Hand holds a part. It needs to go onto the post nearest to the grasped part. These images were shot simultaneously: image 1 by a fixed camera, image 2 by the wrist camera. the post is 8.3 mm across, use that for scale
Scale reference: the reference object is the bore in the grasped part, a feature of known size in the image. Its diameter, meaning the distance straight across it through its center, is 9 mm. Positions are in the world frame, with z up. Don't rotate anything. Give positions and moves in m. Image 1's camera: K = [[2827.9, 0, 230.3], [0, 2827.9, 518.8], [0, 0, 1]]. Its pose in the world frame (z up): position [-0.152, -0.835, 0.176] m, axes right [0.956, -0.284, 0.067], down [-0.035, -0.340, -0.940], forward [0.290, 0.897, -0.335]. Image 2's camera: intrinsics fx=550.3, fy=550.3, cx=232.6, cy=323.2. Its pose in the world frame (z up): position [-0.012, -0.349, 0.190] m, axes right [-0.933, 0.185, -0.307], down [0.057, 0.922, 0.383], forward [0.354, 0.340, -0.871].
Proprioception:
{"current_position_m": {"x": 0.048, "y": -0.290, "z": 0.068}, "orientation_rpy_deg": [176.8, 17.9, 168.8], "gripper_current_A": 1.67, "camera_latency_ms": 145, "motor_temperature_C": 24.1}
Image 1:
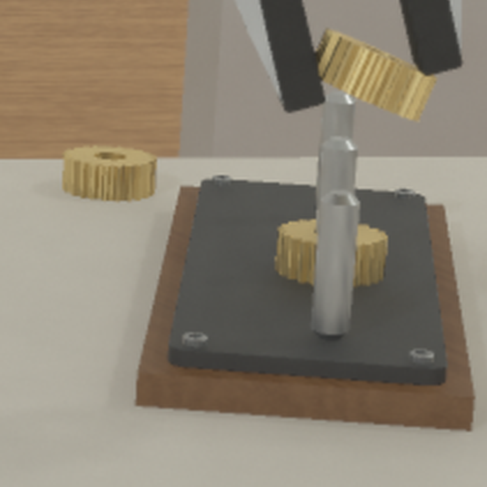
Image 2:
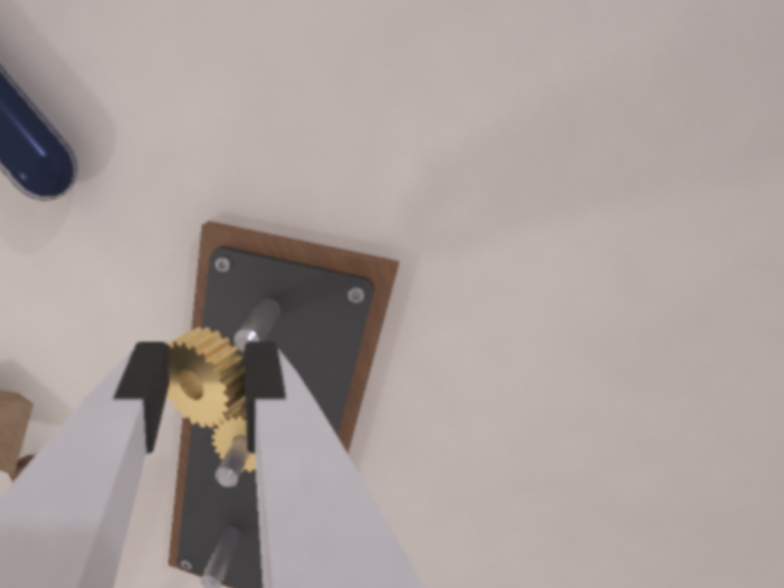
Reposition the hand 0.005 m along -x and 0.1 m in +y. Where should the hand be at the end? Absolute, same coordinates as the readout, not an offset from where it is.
{"x": 0.043, "y": -0.190, "z": 0.068}
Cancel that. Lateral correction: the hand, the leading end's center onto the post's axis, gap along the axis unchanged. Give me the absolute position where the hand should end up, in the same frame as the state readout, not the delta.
{"x": 0.046, "y": -0.288, "z": 0.068}
